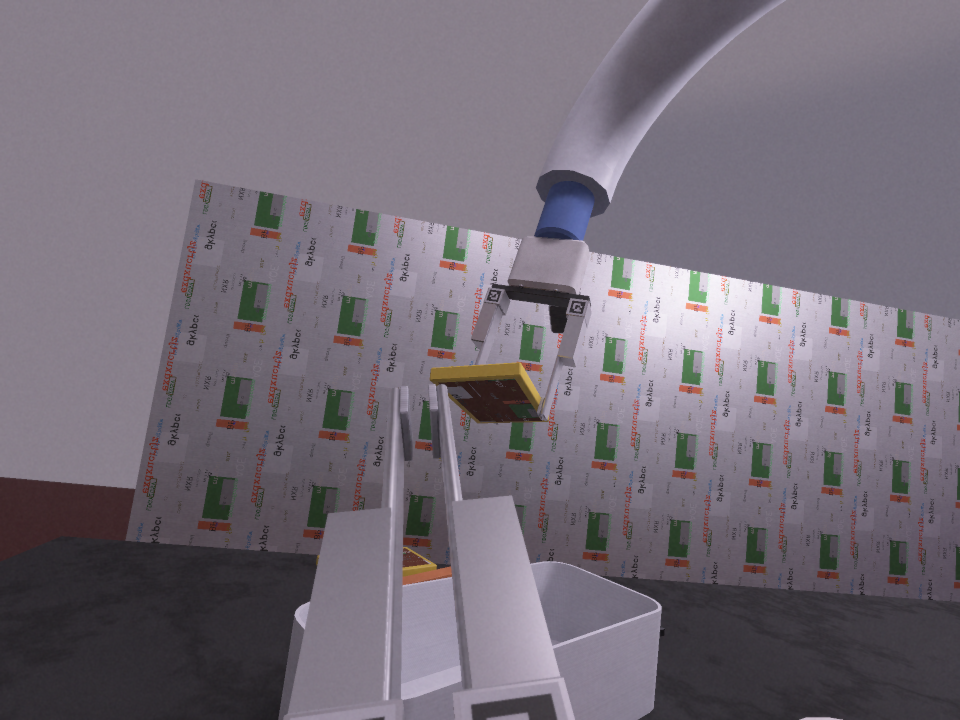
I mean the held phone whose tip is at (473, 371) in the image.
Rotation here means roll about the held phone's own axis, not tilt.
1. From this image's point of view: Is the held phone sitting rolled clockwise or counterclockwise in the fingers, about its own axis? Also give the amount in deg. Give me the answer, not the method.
counterclockwise, 15 degrees
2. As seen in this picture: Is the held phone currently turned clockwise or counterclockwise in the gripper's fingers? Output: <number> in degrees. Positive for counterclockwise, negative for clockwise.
15
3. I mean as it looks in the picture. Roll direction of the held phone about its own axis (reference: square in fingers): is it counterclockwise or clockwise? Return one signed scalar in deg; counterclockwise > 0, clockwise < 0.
15
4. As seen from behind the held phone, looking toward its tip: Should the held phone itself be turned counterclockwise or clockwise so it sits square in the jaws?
counterclockwise
